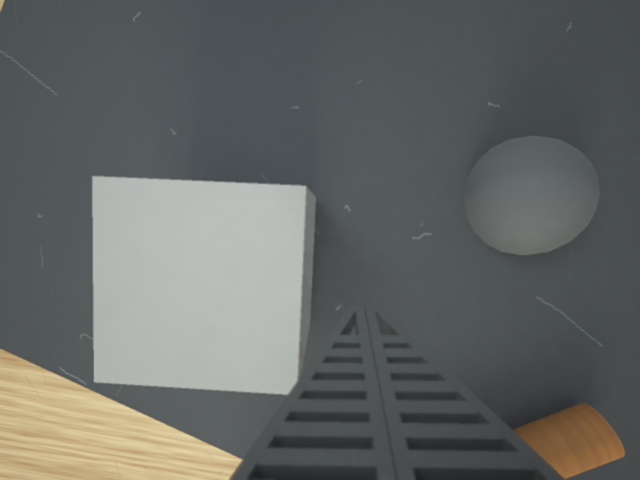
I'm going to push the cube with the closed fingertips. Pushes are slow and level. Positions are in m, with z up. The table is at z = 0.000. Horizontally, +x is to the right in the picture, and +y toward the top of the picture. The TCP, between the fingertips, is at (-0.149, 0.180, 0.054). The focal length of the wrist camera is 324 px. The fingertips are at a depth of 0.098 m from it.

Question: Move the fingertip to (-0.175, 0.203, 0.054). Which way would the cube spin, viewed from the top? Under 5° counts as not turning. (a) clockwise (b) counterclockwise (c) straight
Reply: b
